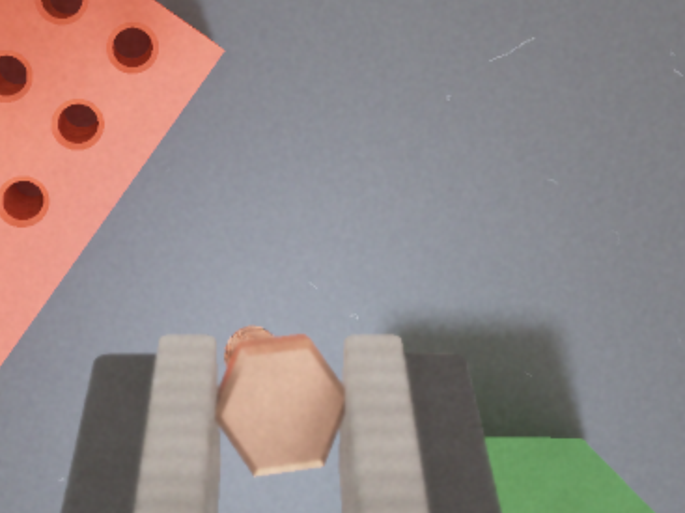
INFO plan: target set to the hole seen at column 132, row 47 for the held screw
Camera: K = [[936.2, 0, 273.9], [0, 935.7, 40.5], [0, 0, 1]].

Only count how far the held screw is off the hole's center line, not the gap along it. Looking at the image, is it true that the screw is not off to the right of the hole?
No
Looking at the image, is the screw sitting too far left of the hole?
No
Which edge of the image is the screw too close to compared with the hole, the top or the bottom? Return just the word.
bottom
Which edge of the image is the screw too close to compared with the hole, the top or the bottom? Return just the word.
bottom
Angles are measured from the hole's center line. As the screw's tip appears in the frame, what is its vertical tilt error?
Tip tilted down
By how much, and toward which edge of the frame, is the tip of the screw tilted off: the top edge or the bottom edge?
15° toward the bottom edge
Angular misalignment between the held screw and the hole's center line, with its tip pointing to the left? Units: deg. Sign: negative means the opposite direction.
-2
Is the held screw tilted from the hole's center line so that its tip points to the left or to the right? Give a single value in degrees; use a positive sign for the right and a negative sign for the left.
2
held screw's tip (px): [251, 354]
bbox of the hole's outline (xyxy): [112, 27, 153, 67]
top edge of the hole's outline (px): [132, 27]
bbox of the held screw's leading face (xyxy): [224, 325, 279, 383]
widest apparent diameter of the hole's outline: 41 px
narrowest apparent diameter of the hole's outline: 40 px
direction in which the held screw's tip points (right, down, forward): [-0.11, 0.18, 0.98]
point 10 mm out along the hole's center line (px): [133, 51]
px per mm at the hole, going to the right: 4.8
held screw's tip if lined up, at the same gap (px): [136, 91]
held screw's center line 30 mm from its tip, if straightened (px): [288, 465]
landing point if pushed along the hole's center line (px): [207, 220]
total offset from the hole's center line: 41 mm
